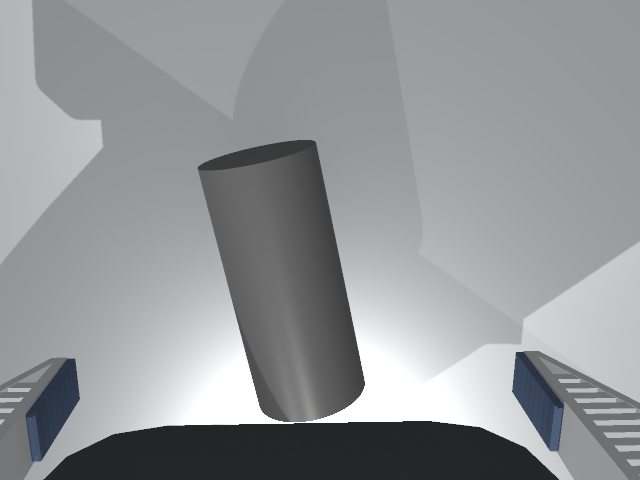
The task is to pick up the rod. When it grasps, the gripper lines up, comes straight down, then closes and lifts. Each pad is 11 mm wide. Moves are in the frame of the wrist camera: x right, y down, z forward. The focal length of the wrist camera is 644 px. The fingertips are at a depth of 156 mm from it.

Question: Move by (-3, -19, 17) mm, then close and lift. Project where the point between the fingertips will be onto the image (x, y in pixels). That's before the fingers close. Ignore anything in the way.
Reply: (288, 291)

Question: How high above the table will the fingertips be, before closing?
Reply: 38 mm

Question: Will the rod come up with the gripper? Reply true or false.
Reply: false

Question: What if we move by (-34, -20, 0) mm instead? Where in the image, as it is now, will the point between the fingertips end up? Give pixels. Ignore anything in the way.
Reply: (158, 291)

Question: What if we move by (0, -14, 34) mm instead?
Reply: (302, 301)
